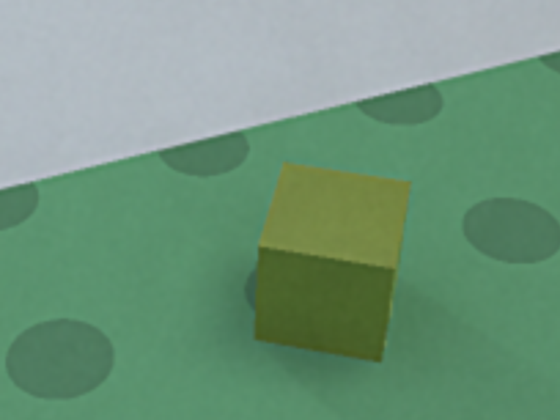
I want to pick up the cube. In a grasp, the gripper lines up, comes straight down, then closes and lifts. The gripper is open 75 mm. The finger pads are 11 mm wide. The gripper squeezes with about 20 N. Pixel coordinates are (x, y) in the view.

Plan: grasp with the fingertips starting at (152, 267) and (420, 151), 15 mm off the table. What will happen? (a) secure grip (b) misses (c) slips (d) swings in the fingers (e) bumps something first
c
